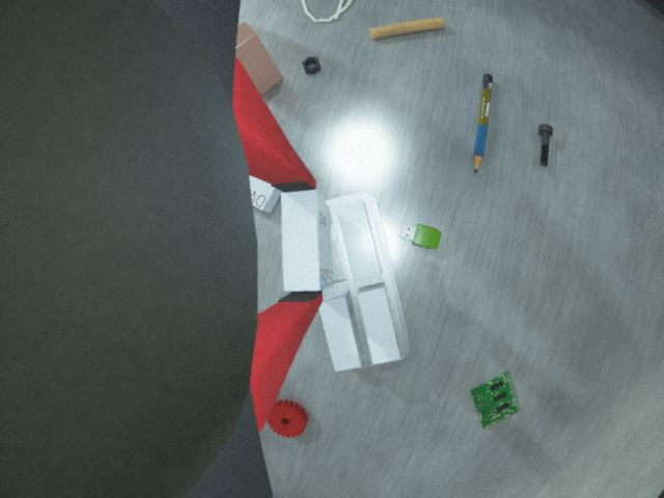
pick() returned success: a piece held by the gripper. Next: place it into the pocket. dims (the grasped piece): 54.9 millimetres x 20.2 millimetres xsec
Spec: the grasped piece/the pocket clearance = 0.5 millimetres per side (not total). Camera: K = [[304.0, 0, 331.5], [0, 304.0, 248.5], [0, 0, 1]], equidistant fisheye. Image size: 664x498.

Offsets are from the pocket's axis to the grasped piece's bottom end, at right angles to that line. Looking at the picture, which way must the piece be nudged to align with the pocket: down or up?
Down
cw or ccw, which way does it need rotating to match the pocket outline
ccw
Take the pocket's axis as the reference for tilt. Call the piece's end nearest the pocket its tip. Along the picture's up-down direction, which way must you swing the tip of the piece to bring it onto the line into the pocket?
Upward
